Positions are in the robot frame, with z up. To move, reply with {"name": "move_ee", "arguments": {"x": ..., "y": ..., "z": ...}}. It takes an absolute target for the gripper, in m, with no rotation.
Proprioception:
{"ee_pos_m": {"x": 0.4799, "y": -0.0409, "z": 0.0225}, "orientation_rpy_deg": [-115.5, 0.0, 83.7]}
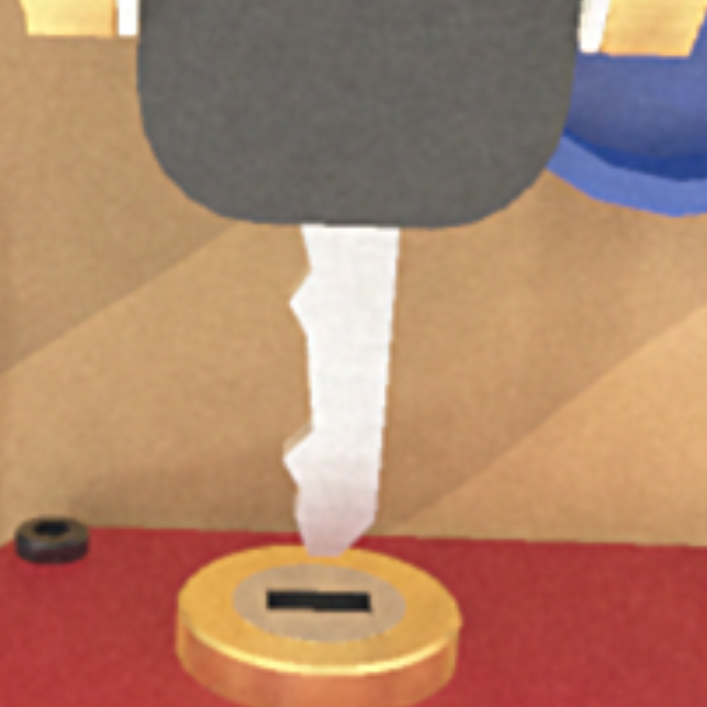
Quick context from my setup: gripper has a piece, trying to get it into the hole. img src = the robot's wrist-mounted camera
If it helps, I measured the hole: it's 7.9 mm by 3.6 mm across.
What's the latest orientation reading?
[-115.5, 0.0, 83.7]
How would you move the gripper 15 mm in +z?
{"name": "move_ee", "arguments": {"x": 0.4799, "y": -0.0409, "z": 0.0375}}
